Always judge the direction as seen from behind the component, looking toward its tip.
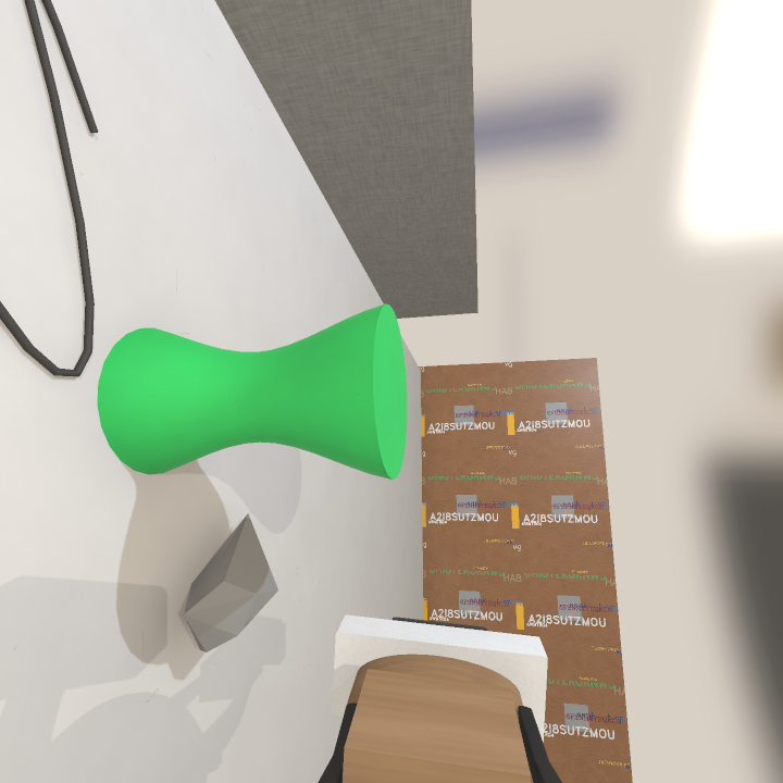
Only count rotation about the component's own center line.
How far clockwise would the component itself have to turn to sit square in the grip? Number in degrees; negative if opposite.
-5
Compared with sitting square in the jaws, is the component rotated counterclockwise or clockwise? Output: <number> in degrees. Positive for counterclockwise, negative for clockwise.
-5
